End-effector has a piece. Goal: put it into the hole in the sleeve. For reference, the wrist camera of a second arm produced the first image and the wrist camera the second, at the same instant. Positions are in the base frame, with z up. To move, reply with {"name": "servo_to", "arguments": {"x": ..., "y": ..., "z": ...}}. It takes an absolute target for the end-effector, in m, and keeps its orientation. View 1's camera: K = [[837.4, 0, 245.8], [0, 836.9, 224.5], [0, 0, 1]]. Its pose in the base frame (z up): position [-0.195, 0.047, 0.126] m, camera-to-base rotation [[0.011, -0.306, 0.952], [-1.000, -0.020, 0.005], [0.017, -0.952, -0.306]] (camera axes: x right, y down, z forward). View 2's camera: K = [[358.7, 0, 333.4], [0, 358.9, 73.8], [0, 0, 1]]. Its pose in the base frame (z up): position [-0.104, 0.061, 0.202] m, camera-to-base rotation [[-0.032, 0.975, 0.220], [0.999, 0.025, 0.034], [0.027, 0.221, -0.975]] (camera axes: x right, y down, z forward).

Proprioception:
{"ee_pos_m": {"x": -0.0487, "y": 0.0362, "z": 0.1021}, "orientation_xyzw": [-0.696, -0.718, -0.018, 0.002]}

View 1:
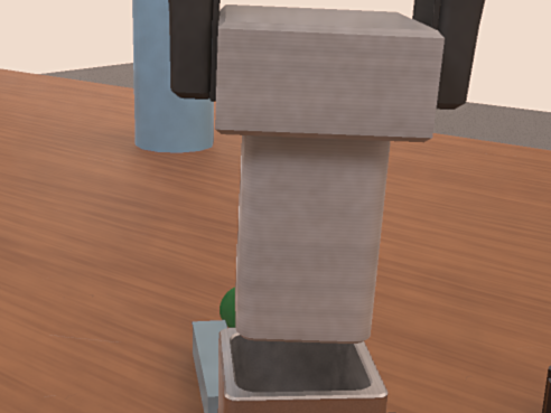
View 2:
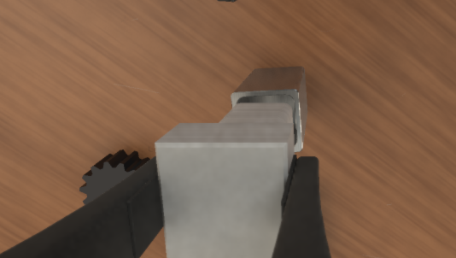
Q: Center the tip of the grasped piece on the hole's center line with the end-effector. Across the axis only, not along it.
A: {"name": "servo_to", "arguments": {"x": -0.0485, "y": 0.0361, "z": 0.1021}}
